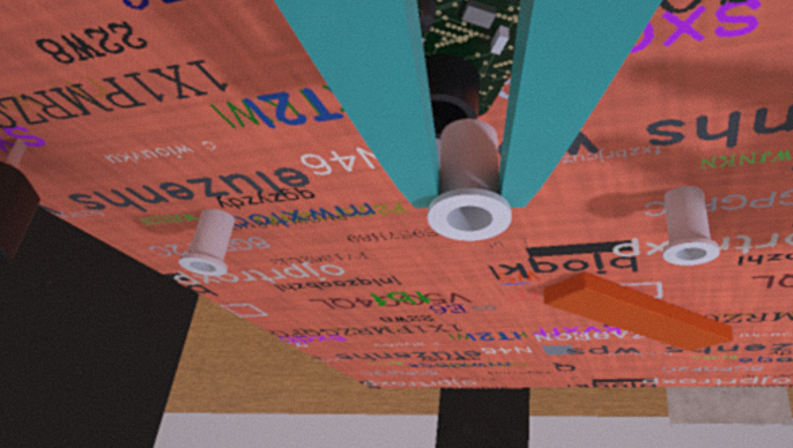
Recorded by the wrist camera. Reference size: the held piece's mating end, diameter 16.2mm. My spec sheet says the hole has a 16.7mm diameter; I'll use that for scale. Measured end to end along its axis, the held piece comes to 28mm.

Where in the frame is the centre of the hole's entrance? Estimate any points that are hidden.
(440, 118)
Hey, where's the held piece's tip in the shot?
(469, 138)
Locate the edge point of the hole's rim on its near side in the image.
(441, 100)
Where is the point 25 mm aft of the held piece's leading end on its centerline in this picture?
(469, 210)
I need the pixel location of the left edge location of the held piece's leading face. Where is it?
(441, 136)
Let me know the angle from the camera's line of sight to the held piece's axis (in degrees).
49.1°
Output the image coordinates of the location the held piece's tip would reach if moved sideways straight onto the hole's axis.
(437, 145)
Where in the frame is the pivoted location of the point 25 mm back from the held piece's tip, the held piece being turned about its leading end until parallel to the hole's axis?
(463, 214)
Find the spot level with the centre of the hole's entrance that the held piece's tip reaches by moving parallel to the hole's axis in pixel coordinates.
(471, 110)
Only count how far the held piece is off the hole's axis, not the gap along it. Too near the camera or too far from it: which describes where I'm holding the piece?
Too near the camera.
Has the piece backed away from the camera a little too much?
No
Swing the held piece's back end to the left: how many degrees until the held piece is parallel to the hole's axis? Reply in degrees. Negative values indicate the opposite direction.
3.5
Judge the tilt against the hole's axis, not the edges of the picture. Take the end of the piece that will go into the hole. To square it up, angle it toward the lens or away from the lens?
Toward the lens
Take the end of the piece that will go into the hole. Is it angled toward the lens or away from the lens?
Away from the lens
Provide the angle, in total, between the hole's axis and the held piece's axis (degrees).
6.4°
